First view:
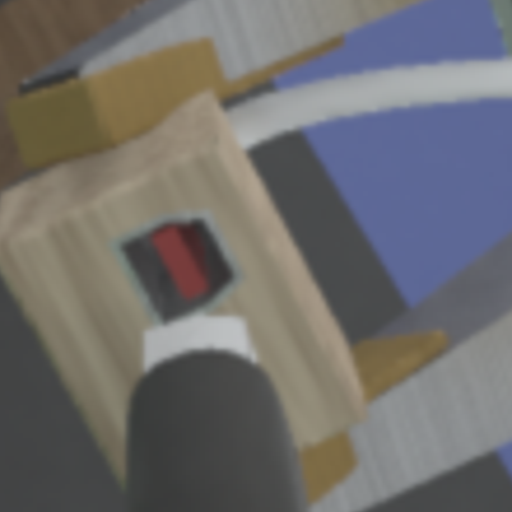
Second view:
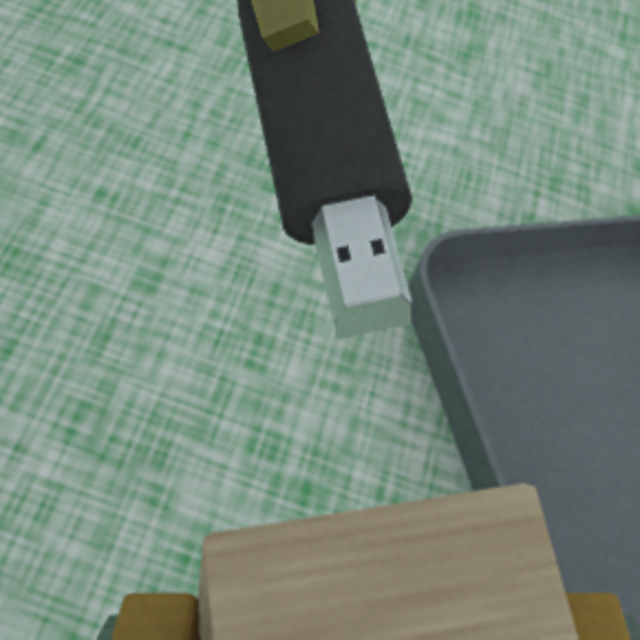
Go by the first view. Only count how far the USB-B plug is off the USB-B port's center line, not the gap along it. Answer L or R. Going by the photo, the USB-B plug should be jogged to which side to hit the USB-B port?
L

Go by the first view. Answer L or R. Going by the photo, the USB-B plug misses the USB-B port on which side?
R

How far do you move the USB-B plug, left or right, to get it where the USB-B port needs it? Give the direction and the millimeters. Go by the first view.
1.4 mm left

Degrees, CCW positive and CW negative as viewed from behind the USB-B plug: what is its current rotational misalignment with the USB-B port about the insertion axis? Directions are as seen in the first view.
-9.4°

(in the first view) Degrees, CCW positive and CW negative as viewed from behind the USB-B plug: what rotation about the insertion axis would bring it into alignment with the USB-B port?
9.4°

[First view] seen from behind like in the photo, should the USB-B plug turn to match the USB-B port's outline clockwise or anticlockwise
anticlockwise

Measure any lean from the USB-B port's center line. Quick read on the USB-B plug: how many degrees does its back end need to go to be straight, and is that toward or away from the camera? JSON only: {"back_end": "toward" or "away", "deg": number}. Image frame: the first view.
{"back_end": "toward", "deg": 1.7}

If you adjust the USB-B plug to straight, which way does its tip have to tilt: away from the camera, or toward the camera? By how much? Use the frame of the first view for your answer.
Away from the camera, 1.7 degrees
